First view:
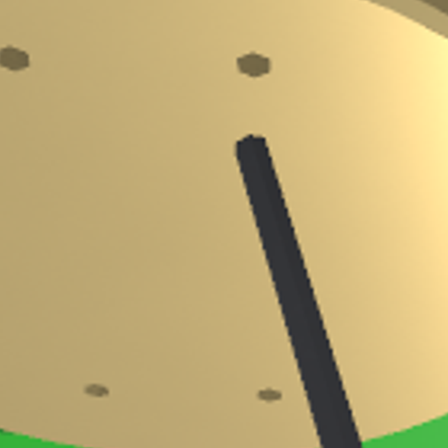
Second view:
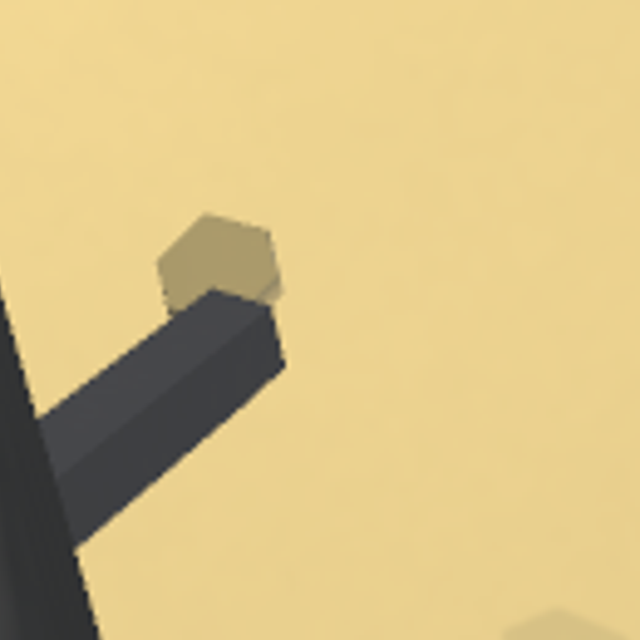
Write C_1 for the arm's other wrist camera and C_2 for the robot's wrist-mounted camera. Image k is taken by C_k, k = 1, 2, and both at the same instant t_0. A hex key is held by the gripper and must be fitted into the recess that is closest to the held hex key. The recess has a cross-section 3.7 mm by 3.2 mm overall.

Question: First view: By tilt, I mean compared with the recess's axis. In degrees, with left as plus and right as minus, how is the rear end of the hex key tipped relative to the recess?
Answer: -17°

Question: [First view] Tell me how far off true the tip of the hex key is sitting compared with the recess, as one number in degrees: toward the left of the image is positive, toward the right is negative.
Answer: 17°

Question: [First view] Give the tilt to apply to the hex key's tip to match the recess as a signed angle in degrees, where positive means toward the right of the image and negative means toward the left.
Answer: +17°
